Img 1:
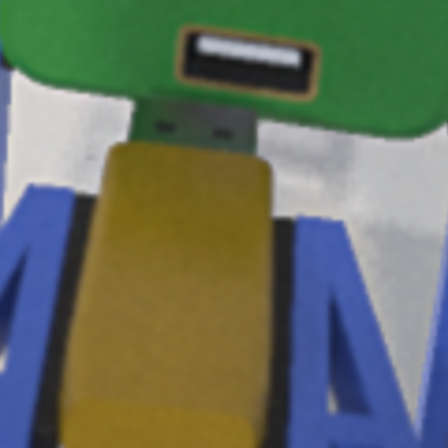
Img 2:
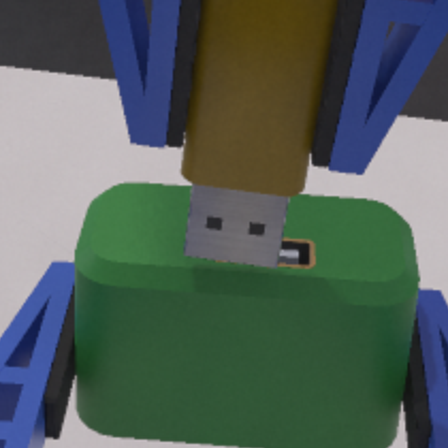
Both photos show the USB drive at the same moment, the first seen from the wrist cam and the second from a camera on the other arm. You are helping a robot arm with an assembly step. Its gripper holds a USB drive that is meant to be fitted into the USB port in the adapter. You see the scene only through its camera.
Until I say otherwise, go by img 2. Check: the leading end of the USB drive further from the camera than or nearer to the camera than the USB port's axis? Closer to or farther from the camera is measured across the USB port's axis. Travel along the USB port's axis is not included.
nearer
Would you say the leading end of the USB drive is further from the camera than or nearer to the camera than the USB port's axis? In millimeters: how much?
5.5 mm nearer
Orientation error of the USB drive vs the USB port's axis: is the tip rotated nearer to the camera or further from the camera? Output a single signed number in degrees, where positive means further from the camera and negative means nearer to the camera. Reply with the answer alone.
0
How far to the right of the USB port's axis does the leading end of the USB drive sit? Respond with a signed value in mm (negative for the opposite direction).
-4.2
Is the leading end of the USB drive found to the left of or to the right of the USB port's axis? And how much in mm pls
4.2 mm left
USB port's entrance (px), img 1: [247, 63]
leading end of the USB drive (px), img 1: [194, 123]
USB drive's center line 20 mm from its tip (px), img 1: [182, 232]
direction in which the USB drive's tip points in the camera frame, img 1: [0.07, -0.30, 0.95]
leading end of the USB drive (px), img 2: [230, 252]
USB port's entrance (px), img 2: [263, 250]
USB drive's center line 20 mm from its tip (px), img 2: [251, 117]
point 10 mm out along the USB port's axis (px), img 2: [268, 187]
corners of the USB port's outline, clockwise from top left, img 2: [217, 235], [310, 242], [310, 266], [214, 258]
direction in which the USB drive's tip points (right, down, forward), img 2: [-0.12, 0.90, 0.42]
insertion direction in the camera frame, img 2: [-0.04, 0.91, 0.42]
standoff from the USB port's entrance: 3.4 mm
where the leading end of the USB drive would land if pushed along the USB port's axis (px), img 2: [229, 274]
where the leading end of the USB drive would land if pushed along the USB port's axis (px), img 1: [198, 107]
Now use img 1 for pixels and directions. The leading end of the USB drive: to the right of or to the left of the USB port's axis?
left
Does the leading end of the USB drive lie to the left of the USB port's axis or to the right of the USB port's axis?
left
